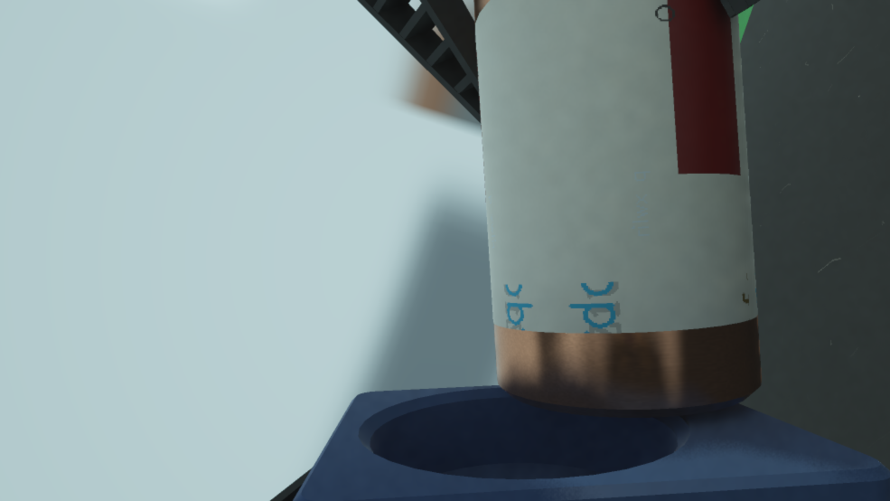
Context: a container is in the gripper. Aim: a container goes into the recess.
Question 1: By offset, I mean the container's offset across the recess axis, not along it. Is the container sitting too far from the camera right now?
Yes
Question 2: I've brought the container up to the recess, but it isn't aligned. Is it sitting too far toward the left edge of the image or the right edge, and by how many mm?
The right edge, 20.9 mm
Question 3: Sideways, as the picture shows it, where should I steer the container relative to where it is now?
Further left
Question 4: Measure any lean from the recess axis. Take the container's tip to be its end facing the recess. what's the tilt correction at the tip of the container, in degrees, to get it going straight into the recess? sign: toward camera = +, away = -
+2°
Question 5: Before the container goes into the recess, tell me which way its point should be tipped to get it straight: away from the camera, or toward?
Toward
